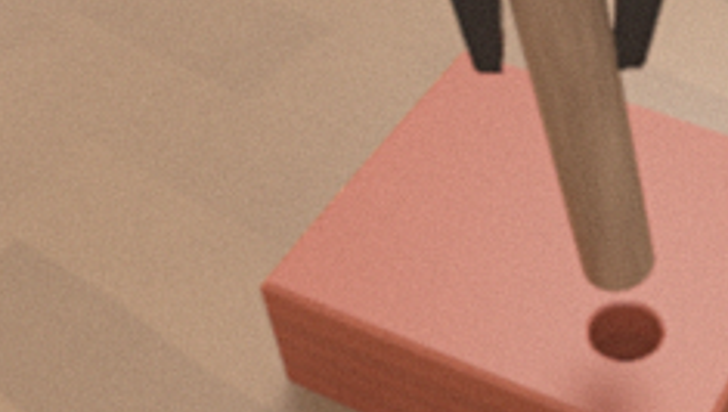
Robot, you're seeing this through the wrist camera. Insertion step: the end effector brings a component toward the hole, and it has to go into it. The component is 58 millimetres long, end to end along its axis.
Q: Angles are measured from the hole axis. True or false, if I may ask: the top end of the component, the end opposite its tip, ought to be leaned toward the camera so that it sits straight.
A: False
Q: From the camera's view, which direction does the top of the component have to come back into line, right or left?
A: Right
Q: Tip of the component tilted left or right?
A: Right
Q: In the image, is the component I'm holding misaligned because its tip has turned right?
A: Yes
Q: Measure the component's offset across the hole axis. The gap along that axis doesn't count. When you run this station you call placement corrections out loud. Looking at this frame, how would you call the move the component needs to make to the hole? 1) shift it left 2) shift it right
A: 2
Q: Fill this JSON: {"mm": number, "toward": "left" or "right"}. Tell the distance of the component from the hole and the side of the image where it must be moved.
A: {"mm": 0.7, "toward": "right"}
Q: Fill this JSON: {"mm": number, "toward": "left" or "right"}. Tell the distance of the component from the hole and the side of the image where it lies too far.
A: {"mm": 0.7, "toward": "left"}
